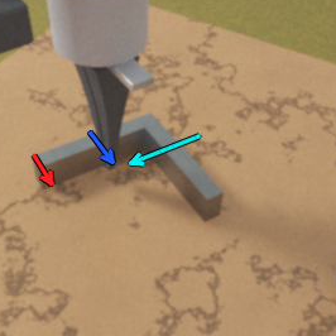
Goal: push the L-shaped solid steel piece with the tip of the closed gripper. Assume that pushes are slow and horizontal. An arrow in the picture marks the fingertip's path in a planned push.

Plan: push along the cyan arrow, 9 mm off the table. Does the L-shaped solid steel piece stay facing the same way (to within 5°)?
Yes
